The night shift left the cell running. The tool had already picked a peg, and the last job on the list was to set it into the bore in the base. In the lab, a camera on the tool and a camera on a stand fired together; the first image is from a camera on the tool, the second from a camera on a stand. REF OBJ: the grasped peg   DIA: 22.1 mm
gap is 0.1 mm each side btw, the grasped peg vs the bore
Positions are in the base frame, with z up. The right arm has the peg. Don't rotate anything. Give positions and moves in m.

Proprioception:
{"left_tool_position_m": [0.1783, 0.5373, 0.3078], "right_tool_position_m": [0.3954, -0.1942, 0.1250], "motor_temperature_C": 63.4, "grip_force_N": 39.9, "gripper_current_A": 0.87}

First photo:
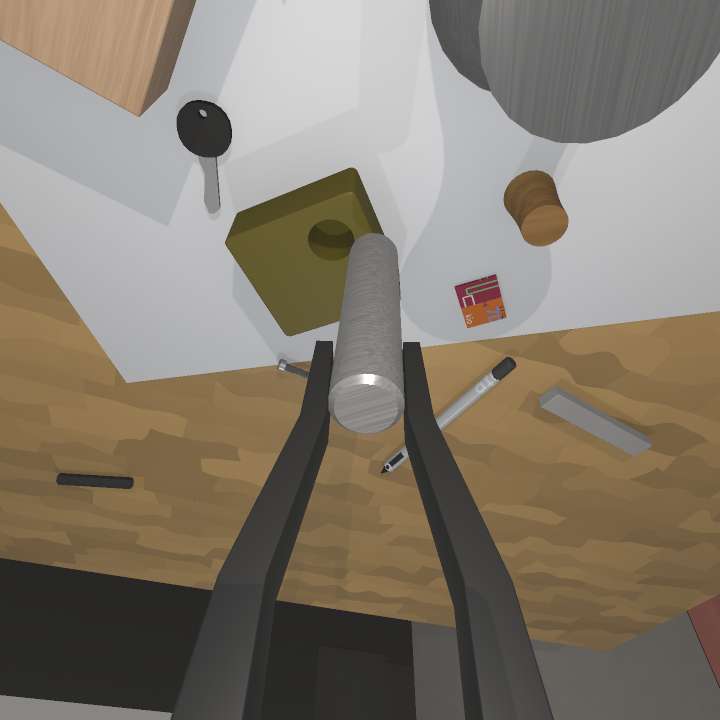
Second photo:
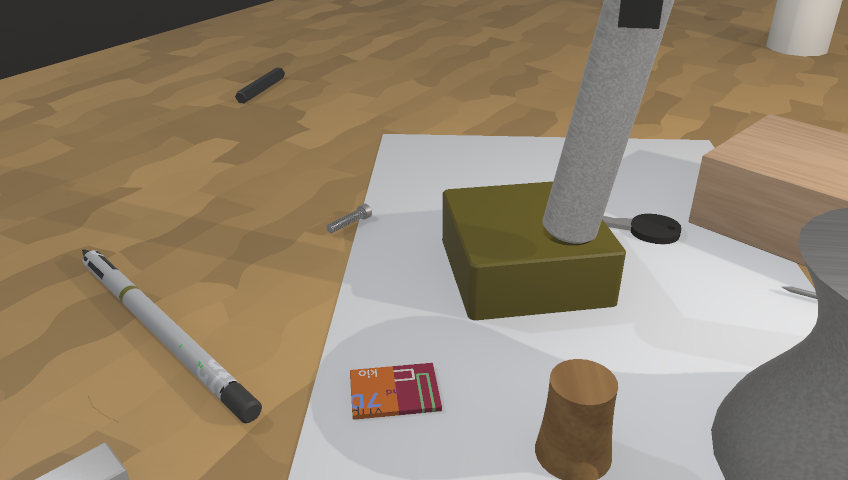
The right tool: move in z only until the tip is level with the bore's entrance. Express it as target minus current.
[0.0000, 0.0000, -0.0123]
